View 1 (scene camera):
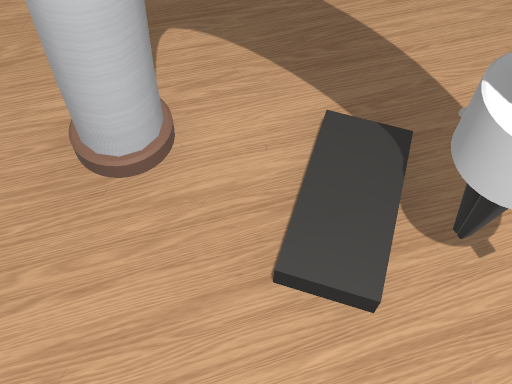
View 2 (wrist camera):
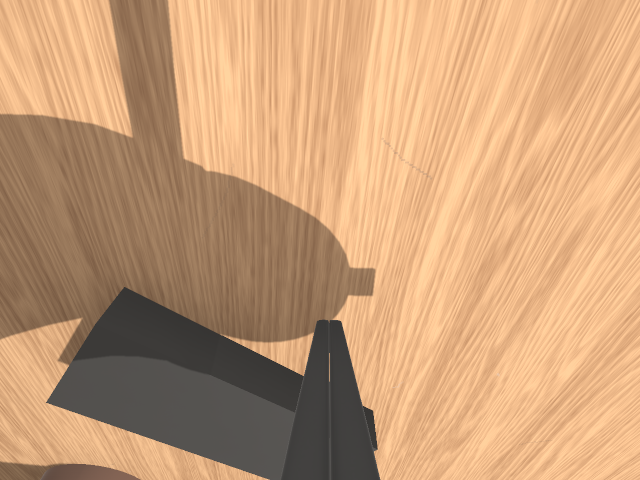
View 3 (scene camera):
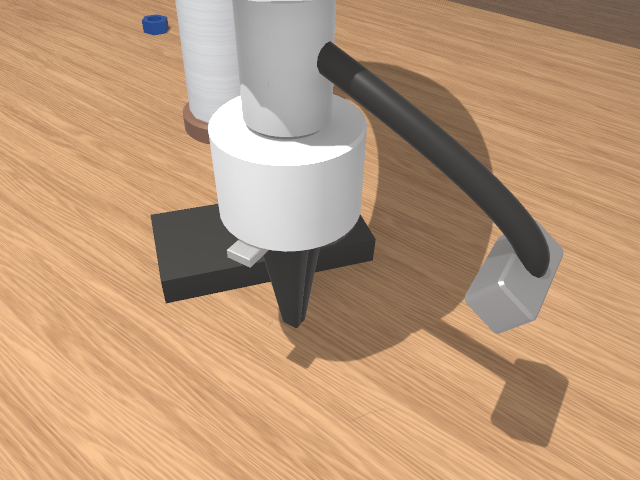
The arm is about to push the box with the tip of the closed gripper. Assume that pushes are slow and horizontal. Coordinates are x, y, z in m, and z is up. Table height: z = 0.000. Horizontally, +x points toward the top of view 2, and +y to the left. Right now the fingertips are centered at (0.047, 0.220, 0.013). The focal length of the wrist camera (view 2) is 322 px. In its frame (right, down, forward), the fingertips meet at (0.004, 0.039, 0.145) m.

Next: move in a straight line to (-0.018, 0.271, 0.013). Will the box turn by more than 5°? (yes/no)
no

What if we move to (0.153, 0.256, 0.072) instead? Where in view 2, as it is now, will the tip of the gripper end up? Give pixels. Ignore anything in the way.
(37, 97)
